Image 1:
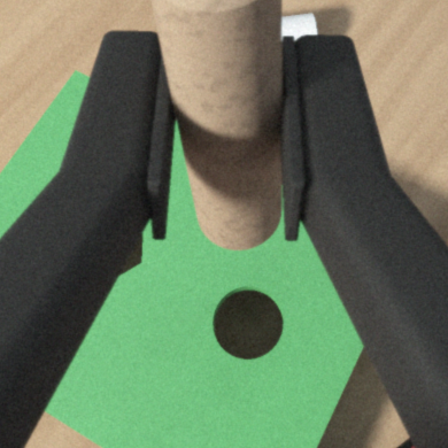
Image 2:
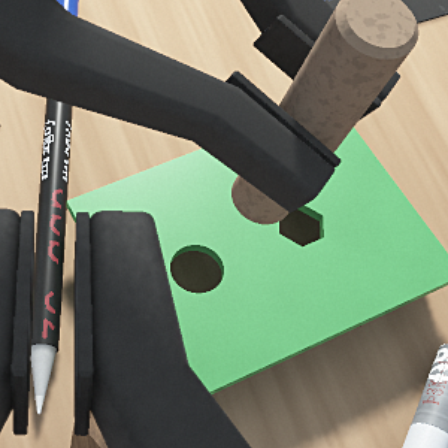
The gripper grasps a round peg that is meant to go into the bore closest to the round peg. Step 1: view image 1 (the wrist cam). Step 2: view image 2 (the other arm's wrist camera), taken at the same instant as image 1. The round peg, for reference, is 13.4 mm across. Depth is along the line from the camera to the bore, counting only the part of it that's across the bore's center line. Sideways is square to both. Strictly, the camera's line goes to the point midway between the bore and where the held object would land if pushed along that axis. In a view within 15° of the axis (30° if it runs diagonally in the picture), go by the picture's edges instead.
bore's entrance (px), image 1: [248, 322]
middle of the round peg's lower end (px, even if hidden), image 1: [239, 213]
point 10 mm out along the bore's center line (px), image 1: [246, 312]
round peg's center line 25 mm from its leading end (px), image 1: [231, 134]
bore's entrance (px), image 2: [197, 268]
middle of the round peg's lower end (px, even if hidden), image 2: [259, 199]
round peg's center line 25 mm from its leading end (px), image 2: [300, 138]
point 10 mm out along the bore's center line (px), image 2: [202, 250]
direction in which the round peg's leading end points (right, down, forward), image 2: [-0.13, 0.40, 0.91]
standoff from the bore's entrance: 44.1 mm
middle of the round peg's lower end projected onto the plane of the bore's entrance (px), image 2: [225, 287]
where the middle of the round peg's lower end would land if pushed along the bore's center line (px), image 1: [249, 276]

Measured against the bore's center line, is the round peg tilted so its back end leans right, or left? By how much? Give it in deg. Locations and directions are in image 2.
7° right

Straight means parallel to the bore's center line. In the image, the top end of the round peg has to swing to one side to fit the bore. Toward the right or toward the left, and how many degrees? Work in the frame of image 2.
Toward the left, 7°

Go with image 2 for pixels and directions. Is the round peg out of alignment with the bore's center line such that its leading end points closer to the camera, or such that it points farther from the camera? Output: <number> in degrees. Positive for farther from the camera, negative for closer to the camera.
2

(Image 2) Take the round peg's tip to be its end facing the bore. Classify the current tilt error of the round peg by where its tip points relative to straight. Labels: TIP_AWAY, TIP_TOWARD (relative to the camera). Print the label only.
TIP_AWAY

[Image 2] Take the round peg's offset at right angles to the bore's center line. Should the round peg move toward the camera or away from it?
away
